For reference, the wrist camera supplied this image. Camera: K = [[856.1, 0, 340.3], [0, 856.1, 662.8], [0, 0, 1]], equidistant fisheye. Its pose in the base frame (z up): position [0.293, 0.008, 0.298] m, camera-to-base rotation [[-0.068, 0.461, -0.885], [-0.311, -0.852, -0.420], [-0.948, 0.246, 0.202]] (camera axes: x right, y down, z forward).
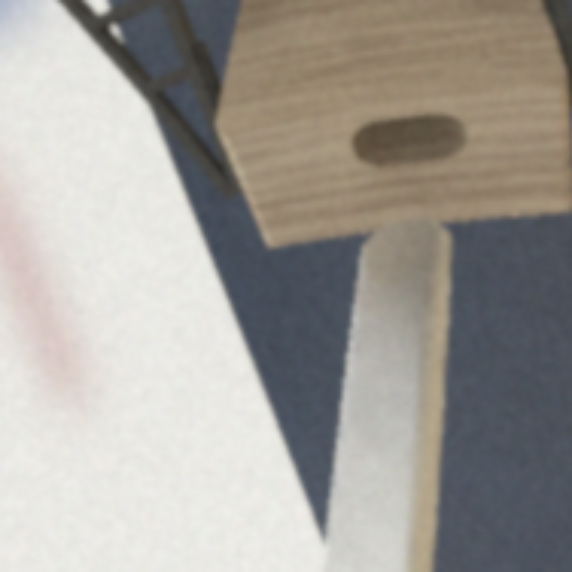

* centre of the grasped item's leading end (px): (408, 227)
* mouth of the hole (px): (409, 140)
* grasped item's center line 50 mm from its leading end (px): (383, 500)
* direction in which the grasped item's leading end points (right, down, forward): [0.10, -0.96, 0.28]
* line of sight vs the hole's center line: 37 degrees
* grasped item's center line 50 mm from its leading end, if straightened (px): (418, 496)
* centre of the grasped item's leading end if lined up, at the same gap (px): (411, 166)
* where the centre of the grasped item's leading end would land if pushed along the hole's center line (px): (407, 200)
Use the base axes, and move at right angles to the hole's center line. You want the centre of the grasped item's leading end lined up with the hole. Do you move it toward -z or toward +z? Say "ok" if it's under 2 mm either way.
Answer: -z
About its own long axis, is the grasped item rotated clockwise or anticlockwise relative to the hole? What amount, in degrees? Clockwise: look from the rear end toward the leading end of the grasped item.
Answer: anticlockwise, 12 degrees
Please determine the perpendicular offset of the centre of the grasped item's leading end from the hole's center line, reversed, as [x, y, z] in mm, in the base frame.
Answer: [8.9, 8.5, -3.1]
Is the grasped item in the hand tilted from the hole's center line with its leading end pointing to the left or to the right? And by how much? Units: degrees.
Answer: right, 5 degrees
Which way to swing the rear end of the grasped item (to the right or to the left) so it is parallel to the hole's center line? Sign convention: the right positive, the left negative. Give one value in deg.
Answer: 5
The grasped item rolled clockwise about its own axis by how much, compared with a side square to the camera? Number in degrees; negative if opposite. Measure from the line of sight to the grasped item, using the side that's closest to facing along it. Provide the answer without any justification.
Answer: -24
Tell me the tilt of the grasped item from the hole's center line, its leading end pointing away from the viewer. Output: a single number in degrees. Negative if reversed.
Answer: -1
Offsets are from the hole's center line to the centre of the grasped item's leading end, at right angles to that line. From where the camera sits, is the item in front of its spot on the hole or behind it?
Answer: behind
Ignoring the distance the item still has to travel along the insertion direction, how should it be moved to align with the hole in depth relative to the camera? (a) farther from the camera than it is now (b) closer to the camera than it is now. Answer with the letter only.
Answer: b
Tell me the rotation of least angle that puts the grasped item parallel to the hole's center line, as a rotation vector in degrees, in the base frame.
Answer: [4, 4, 0]
